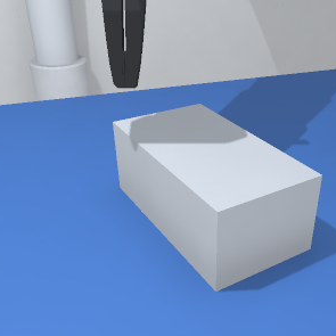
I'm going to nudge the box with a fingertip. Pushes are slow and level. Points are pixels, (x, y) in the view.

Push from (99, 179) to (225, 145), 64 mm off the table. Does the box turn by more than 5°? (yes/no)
no
